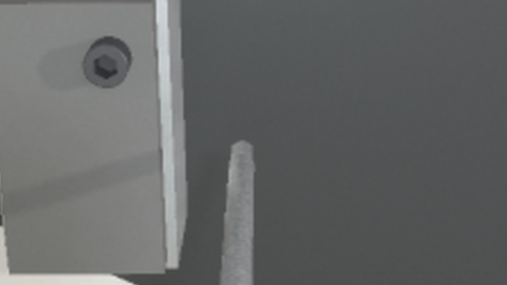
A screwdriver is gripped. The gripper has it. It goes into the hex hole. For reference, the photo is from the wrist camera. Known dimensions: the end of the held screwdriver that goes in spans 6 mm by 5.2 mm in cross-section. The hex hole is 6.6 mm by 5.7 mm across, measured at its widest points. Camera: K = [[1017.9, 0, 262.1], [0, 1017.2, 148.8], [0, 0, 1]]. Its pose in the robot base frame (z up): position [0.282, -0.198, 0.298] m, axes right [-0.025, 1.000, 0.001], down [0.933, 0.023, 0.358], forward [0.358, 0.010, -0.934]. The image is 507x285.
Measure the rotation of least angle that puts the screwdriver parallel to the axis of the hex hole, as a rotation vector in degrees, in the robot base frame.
[0, 0, 0]

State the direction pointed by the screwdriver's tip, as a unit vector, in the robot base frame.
[0.00, 0.00, -1.00]

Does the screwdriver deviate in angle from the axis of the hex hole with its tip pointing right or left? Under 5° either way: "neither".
neither

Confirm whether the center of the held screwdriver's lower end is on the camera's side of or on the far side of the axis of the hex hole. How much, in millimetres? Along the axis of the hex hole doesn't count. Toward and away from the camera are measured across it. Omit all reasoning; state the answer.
Far side, 11.8 mm

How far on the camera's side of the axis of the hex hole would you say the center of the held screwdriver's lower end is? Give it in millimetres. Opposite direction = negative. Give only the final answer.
-11.8

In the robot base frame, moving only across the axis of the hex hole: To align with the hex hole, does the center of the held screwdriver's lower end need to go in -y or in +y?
-y
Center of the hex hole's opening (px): x=105, y=66
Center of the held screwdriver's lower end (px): x=242, y=150
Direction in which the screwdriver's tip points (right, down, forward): [0.00, -0.36, 0.93]
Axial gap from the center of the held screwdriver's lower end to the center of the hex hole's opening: 2.5 mm
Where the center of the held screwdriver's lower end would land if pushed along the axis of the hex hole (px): x=242, y=146
